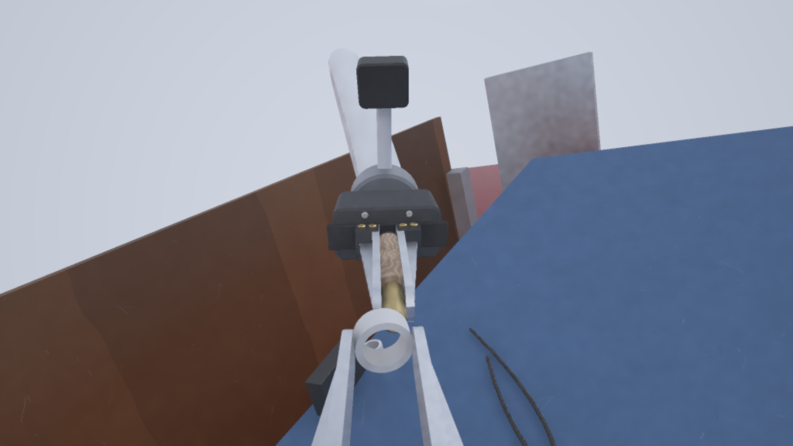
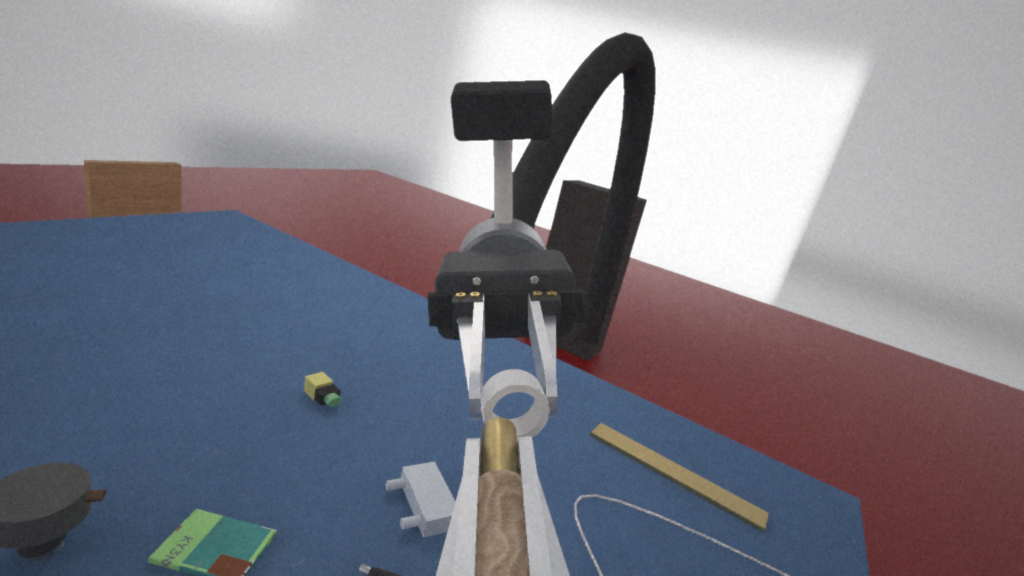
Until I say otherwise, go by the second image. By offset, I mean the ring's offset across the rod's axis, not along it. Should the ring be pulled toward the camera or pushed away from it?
pushed

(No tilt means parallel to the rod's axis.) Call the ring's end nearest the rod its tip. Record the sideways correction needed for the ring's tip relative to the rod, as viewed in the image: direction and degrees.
Left, 7°

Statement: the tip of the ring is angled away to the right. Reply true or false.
true

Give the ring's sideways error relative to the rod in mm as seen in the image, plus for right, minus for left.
+6.8 mm

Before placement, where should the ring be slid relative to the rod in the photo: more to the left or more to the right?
It should be slid more to the left.
